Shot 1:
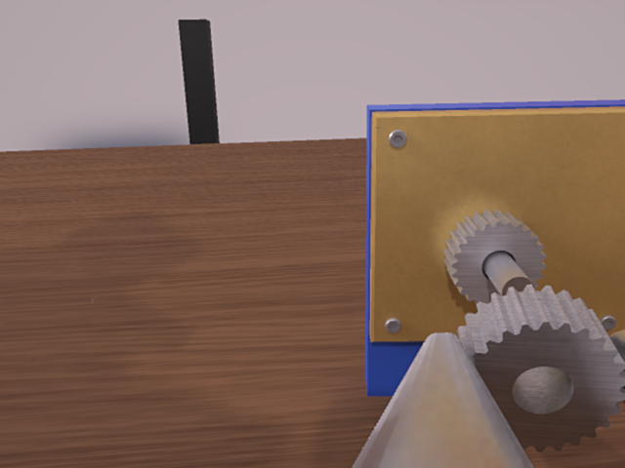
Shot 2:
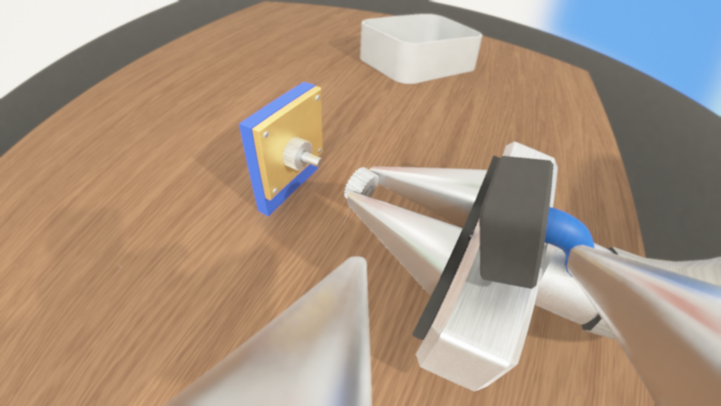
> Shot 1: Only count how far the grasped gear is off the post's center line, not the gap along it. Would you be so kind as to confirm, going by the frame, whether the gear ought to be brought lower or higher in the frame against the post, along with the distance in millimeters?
Lower, 5 mm

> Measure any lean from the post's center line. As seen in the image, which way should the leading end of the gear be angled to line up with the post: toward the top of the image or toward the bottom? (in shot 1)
bottom

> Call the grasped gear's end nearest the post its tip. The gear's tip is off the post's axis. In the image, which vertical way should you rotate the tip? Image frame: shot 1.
Down

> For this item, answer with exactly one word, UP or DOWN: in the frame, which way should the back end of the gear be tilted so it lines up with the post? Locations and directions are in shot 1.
UP

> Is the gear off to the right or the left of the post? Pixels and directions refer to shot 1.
It's off to the left.

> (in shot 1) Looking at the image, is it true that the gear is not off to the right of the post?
Yes

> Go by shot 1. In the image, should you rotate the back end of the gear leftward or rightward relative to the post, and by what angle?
Rightward, 6°

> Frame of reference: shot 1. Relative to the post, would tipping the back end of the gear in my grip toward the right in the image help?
Yes

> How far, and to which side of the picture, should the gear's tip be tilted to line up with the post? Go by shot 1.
6° to the left
